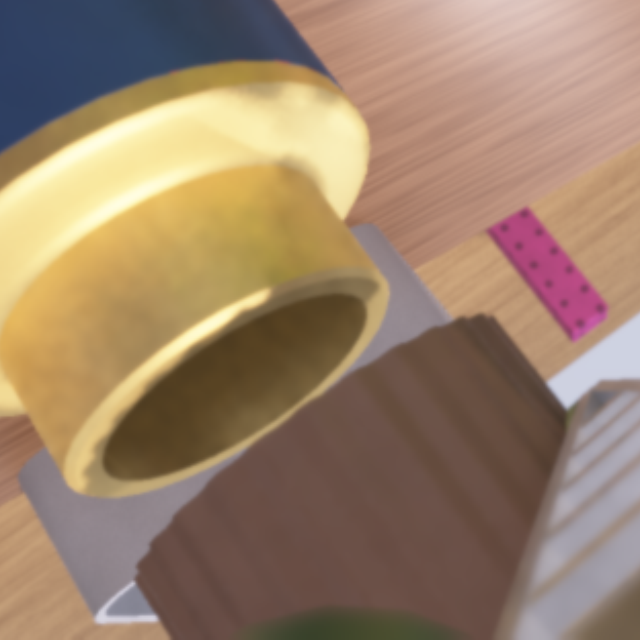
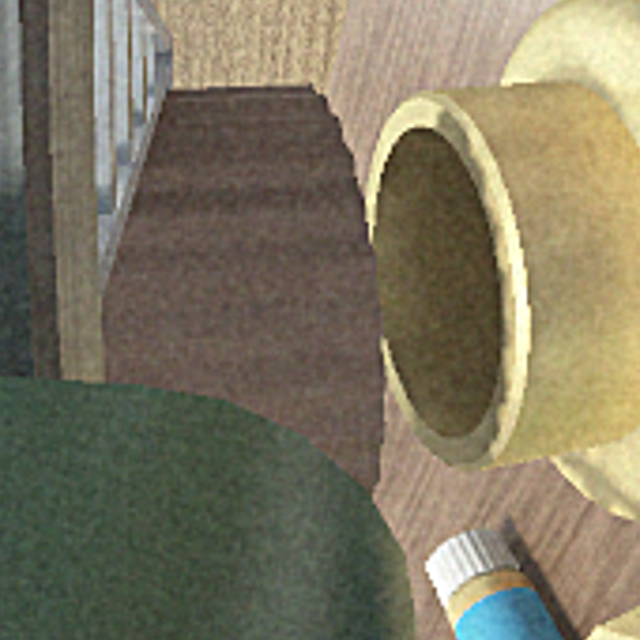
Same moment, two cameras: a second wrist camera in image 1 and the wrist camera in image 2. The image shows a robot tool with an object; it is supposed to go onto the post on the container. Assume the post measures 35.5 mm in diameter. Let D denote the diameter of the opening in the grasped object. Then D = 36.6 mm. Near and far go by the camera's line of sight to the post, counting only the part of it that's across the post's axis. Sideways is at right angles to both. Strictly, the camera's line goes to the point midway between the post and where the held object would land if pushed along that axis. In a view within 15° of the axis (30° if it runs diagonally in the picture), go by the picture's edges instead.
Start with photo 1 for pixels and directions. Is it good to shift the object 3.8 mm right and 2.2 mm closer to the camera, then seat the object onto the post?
No. That move goes the wrong way. Swing the object's back end 4° closer to the camera, pivoting on its leading end. Move the object 3.8 mm left and 2.2 mm closer to the camera. Then push it straight on.

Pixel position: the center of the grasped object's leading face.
(330, 447)

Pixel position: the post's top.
(243, 388)

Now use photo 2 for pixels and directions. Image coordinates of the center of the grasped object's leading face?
(316, 311)

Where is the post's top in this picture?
(430, 283)

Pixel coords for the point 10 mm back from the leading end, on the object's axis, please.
(207, 319)

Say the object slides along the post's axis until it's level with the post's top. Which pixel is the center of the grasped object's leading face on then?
(415, 299)

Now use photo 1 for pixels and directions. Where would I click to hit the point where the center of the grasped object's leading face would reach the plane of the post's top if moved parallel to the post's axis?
(280, 372)

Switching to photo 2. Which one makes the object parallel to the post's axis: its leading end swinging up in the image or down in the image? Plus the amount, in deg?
1° up

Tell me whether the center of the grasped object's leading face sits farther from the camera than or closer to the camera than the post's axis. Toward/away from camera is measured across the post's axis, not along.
farther

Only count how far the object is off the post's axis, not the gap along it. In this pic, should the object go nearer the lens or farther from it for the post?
Nearer
